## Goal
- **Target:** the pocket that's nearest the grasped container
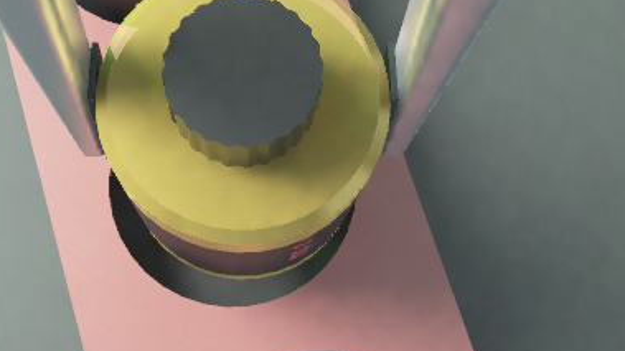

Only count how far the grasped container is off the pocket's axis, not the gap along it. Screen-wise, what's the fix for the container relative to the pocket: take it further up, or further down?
Take it further down on the screen.
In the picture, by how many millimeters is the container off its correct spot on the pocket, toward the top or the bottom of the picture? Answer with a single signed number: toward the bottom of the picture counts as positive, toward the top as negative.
-3 mm
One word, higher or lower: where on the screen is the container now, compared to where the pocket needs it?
higher
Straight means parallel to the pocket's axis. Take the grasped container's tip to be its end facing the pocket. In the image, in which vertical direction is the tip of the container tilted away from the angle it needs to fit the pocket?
Up
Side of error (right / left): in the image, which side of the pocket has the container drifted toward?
Right
